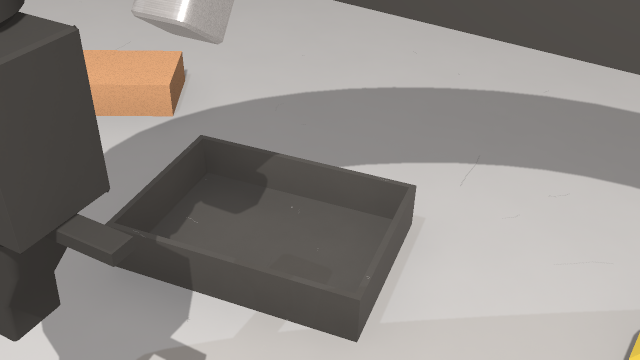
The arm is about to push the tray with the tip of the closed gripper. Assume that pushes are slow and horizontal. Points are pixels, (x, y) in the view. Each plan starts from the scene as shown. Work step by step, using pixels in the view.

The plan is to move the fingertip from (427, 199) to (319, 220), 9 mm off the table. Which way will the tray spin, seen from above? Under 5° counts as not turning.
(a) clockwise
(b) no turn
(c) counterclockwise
Center of mass: (268, 231)
Looking along the push, its line passes 3 mm right of the center of mass.
The fingertip meets that side 50° from head-on, so it slides along it, and the force ends up left of the center of mass.
That turns it clockwise.
Answer: a

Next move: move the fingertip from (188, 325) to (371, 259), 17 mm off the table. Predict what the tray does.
Center of mass: (268, 231)
Looking along the push, its line passes 60 mm right of the center of mass.
Pushing on the right turns it counterclockwise.
Answer: It slides, and turns counterclockwise by about 30° (seen from above).
